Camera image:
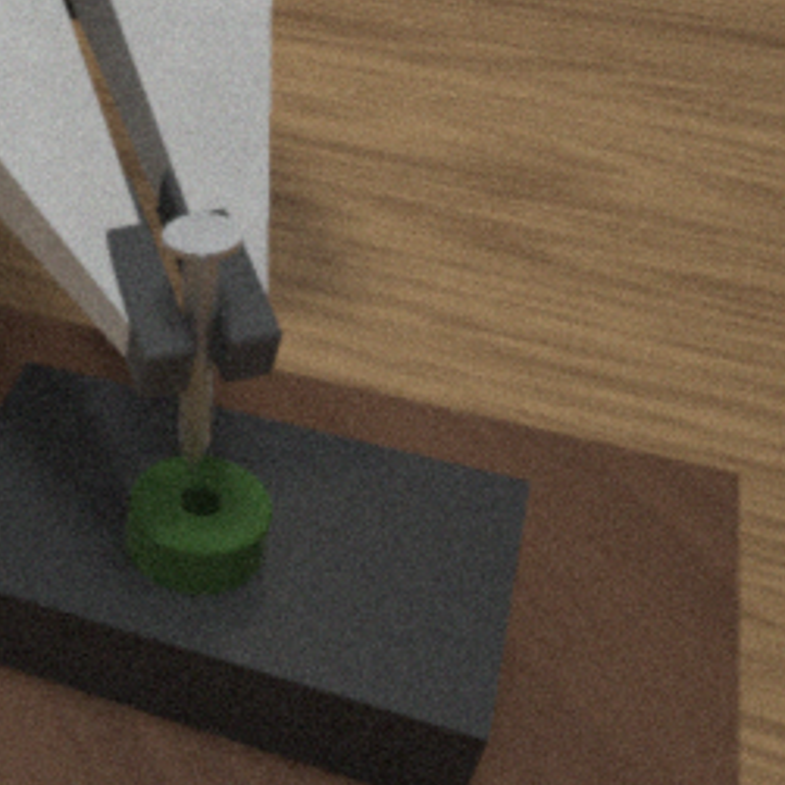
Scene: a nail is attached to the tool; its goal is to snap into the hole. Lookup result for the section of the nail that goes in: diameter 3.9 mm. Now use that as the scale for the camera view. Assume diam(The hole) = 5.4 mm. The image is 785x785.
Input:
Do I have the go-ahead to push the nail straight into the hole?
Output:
No. Tilt the nail's upper end 4.1 deg to the right, pivoting on its tip. Shift the nail 1.5 mm to the right and 1.2 mm toward the viewer. Then slide it straight in.
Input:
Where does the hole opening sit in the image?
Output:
x=200, y=501
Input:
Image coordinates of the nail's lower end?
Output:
x=192, y=474
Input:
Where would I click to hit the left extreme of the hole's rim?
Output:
x=179, y=498
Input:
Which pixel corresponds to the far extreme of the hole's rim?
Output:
x=202, y=486
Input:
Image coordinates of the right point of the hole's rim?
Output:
x=222, y=504
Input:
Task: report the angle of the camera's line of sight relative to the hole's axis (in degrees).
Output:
45.4
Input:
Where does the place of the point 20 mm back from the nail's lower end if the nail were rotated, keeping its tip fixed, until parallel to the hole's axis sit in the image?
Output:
x=210, y=350
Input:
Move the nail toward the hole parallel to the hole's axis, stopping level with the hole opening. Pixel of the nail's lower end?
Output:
x=190, y=492
